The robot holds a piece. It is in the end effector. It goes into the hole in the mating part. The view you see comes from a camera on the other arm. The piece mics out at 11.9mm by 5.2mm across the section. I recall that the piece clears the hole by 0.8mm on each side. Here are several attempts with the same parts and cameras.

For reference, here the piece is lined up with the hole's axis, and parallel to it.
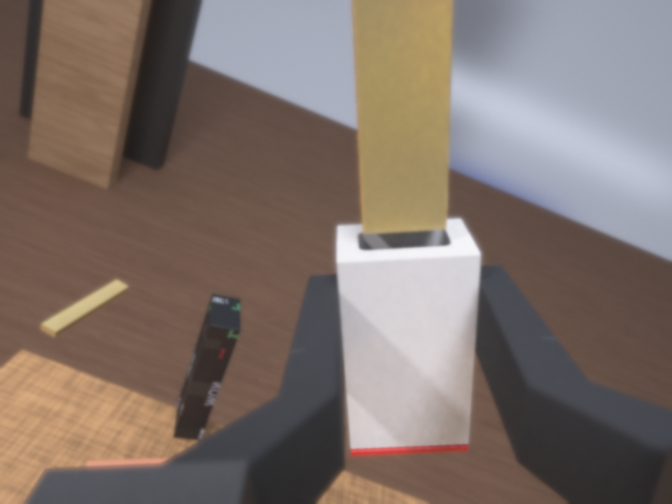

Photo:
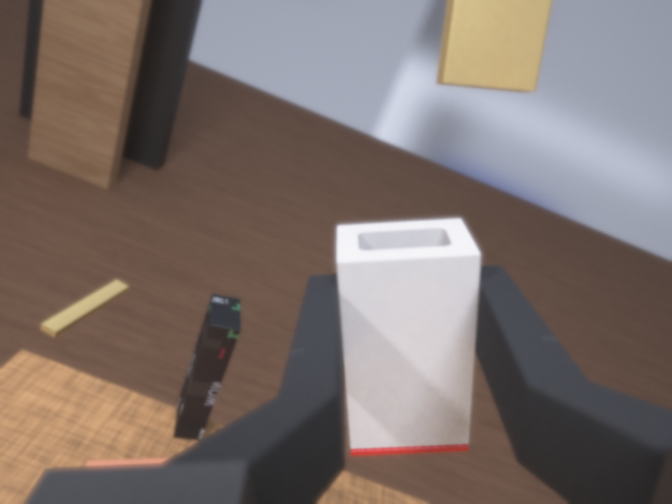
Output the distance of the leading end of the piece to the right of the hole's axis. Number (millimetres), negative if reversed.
+10.5

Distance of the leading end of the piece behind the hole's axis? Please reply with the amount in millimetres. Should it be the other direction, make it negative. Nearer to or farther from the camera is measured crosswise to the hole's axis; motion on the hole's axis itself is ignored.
+2.3
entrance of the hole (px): (403, 238)
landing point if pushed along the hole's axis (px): (475, 233)

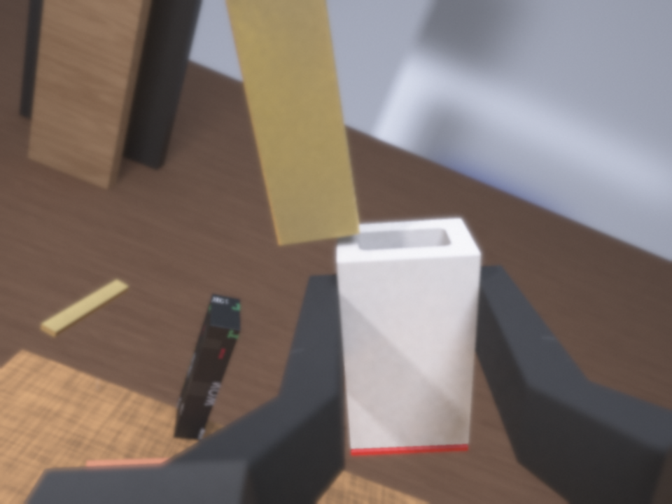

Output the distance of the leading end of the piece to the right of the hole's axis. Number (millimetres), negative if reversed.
-12.3
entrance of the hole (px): (403, 238)
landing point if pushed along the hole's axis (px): (320, 243)

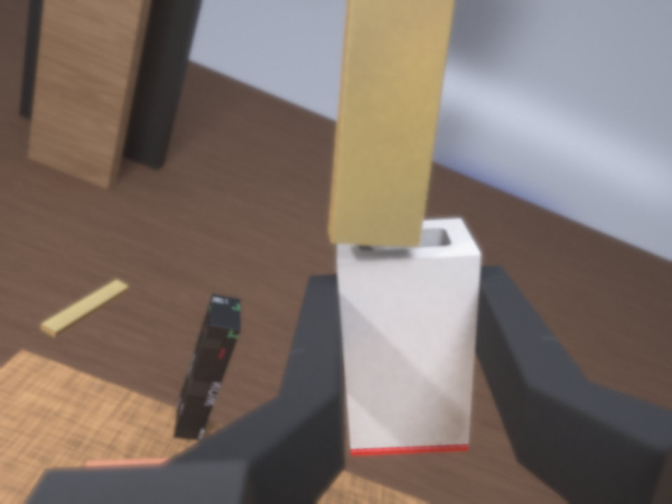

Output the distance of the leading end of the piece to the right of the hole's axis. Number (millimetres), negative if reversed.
-4.2

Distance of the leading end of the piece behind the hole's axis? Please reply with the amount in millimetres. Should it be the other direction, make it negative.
-6.1
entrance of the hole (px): (403, 238)
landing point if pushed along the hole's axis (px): (373, 258)

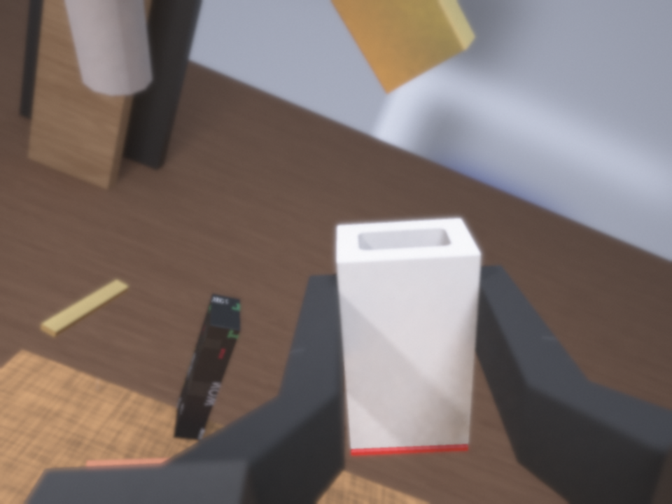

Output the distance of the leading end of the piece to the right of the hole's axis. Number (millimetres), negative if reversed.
+3.5

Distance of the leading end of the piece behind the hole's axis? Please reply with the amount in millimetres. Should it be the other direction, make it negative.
+0.5
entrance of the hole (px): (403, 238)
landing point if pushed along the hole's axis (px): (427, 237)
